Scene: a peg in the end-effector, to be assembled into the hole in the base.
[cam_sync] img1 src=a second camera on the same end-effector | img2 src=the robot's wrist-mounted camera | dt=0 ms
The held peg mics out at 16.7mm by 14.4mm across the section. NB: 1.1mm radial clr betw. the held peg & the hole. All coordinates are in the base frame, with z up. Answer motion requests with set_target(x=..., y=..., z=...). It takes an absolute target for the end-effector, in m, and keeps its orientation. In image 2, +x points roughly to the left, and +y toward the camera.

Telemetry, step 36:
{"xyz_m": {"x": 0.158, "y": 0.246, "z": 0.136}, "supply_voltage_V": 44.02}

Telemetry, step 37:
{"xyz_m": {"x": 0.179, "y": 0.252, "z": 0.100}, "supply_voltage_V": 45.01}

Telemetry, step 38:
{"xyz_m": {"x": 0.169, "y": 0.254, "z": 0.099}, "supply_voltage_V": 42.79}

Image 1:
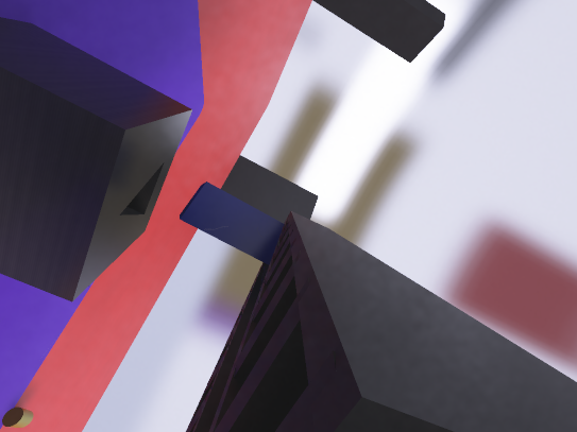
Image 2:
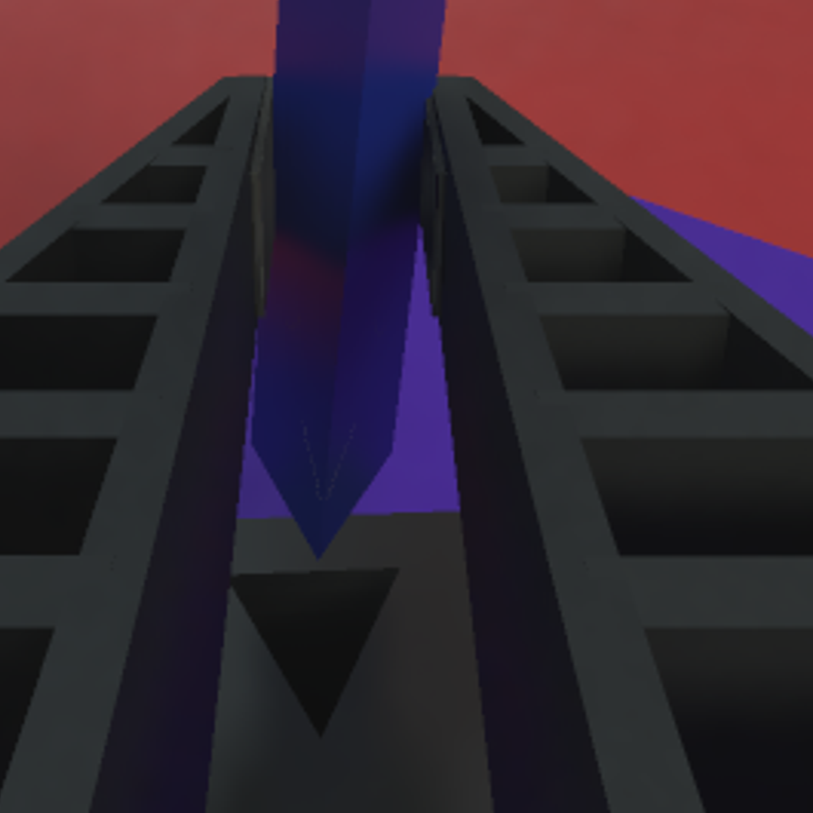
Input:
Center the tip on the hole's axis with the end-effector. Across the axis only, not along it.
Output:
set_target(x=0.169, y=0.261, z=0.099)
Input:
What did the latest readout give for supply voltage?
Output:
42.79 V
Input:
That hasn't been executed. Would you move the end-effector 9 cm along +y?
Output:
set_target(x=0.169, y=0.344, z=0.099)
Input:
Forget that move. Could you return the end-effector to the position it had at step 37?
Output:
set_target(x=0.179, y=0.252, z=0.100)
